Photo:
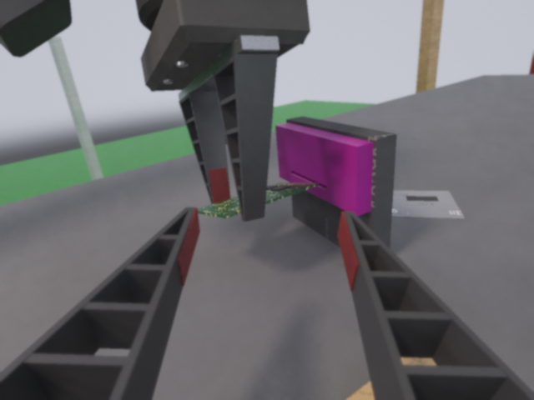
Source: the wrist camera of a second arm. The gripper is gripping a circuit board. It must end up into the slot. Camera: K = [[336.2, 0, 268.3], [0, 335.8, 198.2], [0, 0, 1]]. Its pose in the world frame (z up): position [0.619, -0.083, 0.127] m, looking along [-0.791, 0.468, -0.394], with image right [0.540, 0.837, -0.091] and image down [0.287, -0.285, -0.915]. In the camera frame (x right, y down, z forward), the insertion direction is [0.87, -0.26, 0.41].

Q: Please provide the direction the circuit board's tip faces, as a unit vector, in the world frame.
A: [-0.07, 1.00, -0.02]
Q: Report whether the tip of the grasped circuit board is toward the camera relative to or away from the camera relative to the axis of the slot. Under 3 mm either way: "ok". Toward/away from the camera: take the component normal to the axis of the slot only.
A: Toward
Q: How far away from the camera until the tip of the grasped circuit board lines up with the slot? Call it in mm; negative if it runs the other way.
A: 5.3
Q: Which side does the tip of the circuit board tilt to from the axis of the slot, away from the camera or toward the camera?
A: Away
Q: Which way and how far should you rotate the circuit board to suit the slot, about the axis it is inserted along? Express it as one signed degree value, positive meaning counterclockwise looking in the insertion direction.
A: -14°
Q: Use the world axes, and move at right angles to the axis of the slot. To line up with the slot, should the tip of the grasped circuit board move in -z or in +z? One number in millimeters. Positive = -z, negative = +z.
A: 1.1
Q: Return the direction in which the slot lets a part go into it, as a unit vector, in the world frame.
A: [0.08, 1.00, 0.00]
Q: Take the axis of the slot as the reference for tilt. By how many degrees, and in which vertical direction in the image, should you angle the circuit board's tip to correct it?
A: 2° down
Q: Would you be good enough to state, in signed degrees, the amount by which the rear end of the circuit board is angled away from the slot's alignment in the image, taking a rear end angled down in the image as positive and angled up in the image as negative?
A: +2°
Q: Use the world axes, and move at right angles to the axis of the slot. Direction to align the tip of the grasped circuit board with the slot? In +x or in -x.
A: -x
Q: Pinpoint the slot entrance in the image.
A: (307, 179)
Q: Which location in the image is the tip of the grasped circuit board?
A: (296, 184)
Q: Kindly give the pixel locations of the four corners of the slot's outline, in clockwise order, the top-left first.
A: (290, 170), (326, 186), (326, 189), (291, 173)
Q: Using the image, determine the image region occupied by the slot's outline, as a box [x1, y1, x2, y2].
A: [290, 170, 326, 189]
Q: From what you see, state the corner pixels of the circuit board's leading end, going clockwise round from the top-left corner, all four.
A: (278, 183), (318, 182), (318, 185), (278, 185)
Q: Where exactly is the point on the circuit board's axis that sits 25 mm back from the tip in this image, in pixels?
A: (265, 194)
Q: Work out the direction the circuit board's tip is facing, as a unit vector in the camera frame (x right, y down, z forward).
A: [0.80, -0.28, 0.53]
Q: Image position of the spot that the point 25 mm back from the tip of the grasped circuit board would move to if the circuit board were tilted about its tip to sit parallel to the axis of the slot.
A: (262, 194)
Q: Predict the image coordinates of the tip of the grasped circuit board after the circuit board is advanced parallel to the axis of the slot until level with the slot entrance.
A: (311, 179)
